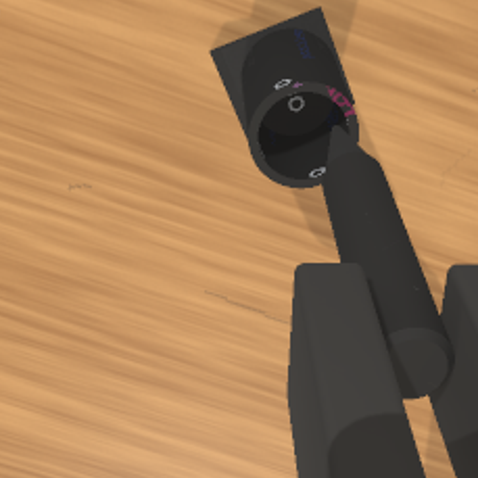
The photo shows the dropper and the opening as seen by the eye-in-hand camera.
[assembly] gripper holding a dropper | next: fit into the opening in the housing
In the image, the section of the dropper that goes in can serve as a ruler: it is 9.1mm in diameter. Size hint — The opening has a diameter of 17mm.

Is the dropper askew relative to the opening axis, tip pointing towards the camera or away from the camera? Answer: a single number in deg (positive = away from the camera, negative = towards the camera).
0
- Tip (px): (336, 129)
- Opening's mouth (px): (303, 136)
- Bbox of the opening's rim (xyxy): [257, 91, 349, 179]
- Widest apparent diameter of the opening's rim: 93 px
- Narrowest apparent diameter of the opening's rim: 86 px
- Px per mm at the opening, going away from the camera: 5.1
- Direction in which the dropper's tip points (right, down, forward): [-0.01, -0.55, 0.84]
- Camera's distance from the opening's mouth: 19.1 cm
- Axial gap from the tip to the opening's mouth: 0 mm
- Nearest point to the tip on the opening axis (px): (303, 137)
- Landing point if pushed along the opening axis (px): (336, 129)
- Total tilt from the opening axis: 0 degrees
